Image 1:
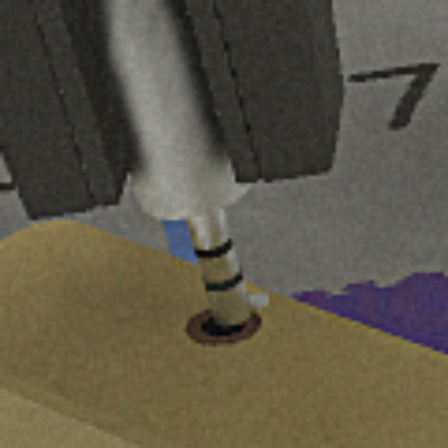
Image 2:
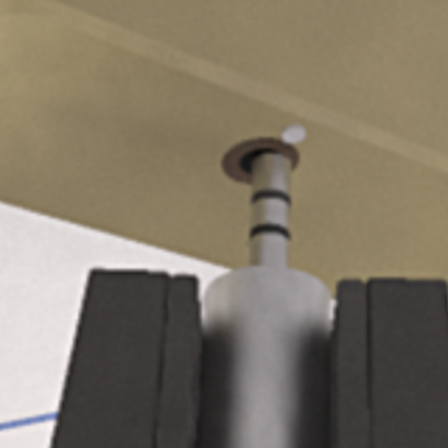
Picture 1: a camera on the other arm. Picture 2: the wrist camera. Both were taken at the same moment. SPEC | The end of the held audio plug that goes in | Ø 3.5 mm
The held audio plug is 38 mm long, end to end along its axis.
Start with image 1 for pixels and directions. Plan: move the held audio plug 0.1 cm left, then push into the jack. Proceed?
Not yet. Swing the held audio plug's rear end 8 degrees right, pivoting on its tip. Then make that move, and guide it straight in.
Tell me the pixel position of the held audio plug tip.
(234, 320)
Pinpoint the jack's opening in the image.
(223, 325)
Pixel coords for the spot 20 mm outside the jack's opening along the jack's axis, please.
(198, 132)
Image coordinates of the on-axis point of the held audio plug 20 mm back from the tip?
(180, 130)
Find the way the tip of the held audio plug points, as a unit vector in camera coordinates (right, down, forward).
[0.18, 0.86, 0.47]
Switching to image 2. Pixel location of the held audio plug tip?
(272, 160)
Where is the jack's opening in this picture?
(260, 161)
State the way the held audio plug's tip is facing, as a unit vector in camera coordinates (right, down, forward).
[0.03, -0.84, 0.55]
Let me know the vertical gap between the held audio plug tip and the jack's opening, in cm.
0.0
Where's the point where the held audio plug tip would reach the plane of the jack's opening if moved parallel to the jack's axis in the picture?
(271, 158)
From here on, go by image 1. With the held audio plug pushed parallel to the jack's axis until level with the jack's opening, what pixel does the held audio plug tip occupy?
(234, 322)
